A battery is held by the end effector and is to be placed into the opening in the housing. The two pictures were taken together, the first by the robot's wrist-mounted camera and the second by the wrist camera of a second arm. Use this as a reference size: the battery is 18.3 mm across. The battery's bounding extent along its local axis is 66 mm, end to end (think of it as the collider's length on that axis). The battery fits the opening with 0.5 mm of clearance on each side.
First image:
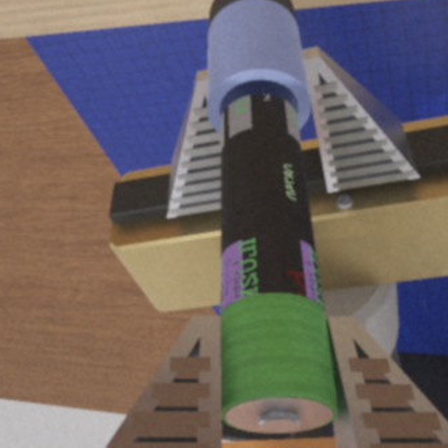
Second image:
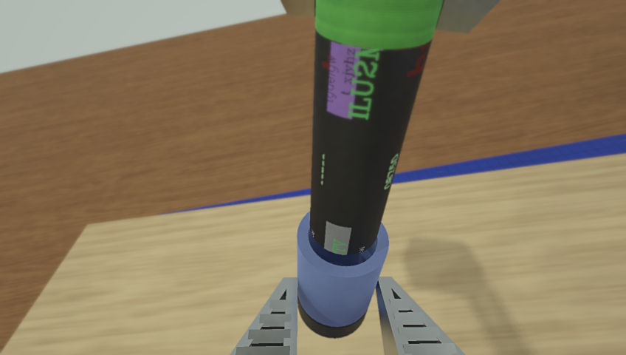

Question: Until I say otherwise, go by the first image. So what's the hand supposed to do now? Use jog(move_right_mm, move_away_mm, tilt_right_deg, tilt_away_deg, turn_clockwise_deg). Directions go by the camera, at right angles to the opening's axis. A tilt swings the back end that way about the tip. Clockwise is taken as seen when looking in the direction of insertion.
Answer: jog(0.2, -0.1, 0, 0, 0)
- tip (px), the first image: (259, 121)
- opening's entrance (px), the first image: (258, 109)
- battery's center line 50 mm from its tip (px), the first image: (272, 322)
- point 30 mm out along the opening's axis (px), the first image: (266, 209)
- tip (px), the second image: (343, 226)
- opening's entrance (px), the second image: (342, 235)
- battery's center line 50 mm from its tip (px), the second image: (373, 23)
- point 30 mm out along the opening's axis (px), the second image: (356, 148)
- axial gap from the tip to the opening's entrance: 4 mm
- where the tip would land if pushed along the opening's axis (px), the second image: (342, 235)
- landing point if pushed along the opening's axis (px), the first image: (258, 109)
